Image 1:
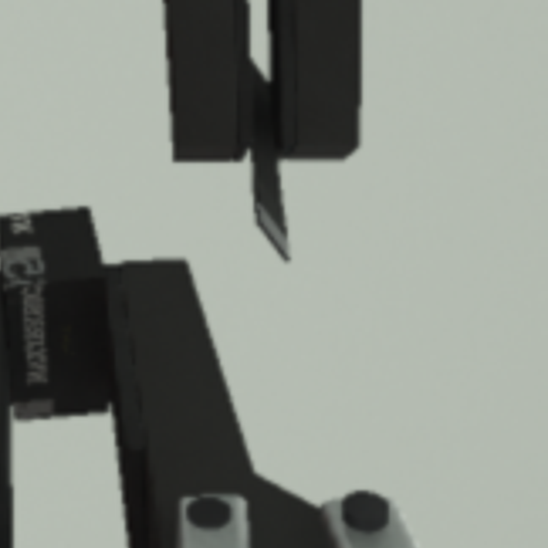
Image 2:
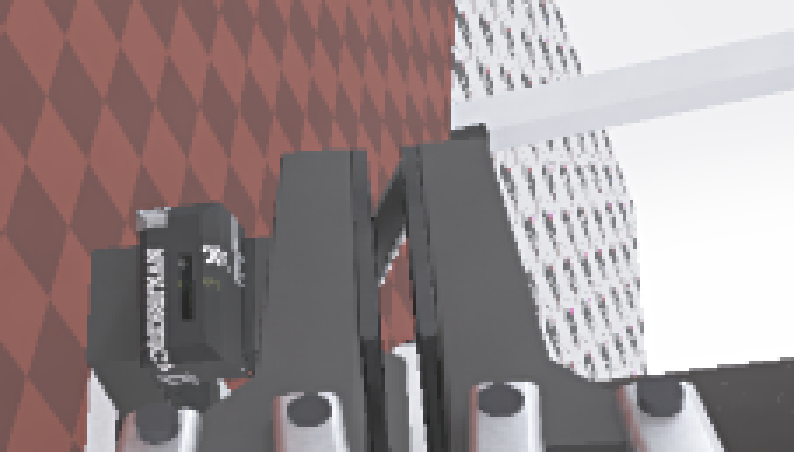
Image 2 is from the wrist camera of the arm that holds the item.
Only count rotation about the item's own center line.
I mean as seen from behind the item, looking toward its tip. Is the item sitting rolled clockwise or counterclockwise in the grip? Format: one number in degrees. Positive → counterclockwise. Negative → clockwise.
-31
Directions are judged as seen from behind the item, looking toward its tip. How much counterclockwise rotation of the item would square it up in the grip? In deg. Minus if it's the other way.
31
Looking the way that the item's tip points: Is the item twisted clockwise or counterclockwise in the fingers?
Clockwise
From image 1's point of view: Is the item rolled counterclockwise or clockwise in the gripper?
Counterclockwise
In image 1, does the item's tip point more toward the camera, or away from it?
Toward
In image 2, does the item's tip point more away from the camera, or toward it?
Away
